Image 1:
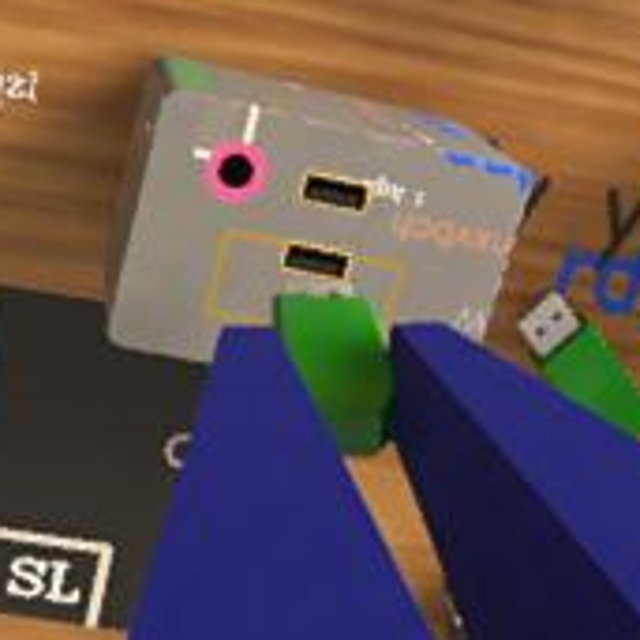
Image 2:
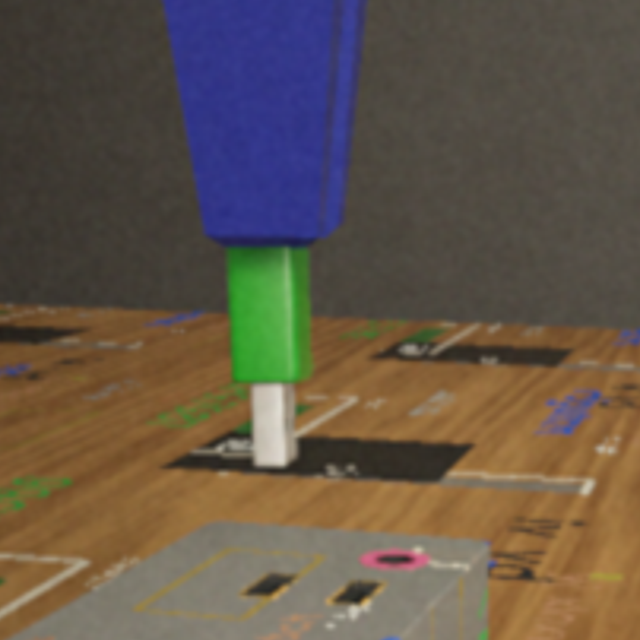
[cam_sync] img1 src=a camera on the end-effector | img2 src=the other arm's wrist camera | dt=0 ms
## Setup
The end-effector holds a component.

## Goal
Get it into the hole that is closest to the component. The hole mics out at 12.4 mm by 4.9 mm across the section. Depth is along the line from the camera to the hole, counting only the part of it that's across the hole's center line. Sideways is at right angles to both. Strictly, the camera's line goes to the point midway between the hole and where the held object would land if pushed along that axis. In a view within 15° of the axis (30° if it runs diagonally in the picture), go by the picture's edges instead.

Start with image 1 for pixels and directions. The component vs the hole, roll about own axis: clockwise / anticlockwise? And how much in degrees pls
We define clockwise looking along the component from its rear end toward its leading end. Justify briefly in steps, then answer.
Across its leading end, its midline runs from (280, 292) to (349, 293)
Matched to the hole, that would run from (281, 285) to (347, 300)
So it's rolled about 12° anticlockwise
So: anticlockwise, 12°
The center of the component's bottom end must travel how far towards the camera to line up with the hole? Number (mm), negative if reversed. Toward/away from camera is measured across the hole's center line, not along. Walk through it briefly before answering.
Image 1: leading end at (315, 293), hole at (316, 261)
Image 2: leading end at (275, 462), hole at (270, 585)
Let g be the gap along the axis, d the offset away from image 1's camera, and s the offset to the right in image 1
s ≈ -2.8 mm
In image 1 it looks 4.7 mm out along the axis: 0.38 g + 0.92 d + 0.02 s = 4.7
In image 2 it looks 18.4 mm out along the axis: 0.96 g - 0.1 d - 0.26 s = 18.4
Solving: g = 18.2 mm, d = -2.3 mm
So: -2.3
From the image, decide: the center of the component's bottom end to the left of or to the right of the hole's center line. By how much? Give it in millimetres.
left, 2.8 mm
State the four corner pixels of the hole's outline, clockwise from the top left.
(288, 243), (350, 255), (343, 279), (282, 267)
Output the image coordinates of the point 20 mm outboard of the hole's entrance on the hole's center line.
(337, 300)
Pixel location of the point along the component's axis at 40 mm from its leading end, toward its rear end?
(335, 402)
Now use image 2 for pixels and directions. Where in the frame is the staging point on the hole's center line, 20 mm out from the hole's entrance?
(266, 454)
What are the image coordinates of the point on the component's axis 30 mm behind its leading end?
(268, 256)
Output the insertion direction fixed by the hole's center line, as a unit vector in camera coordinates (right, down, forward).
[-0.02, 0.96, 0.29]
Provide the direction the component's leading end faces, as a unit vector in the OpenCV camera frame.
[0.01, 0.98, 0.19]
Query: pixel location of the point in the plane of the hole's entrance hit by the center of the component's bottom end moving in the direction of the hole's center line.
(278, 578)
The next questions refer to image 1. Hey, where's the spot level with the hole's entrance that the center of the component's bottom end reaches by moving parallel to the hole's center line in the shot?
(297, 258)
